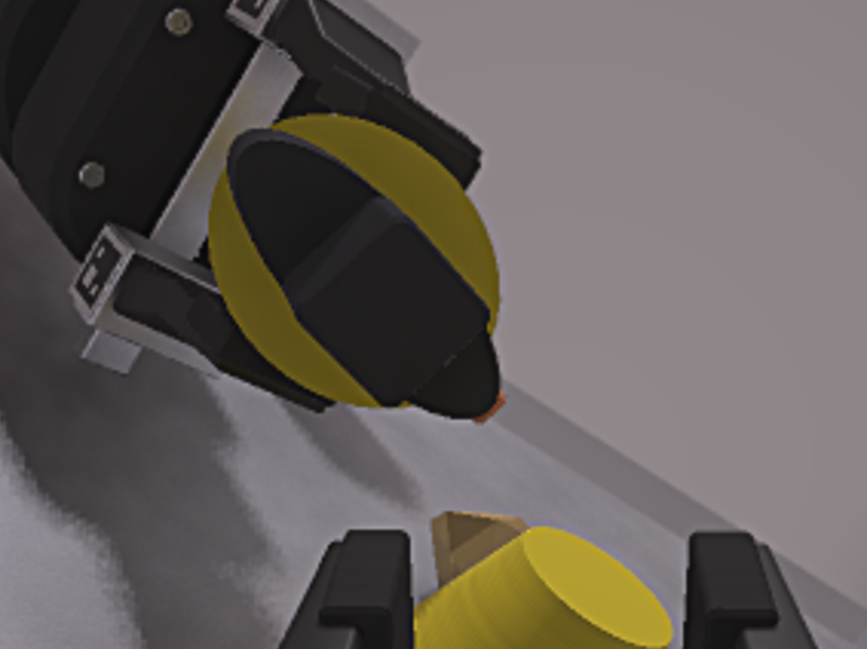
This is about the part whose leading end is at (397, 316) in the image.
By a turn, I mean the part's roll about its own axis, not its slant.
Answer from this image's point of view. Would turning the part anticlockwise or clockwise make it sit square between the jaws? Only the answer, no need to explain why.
Anticlockwise

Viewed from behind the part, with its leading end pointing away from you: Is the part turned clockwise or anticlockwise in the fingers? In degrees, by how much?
16° anticlockwise
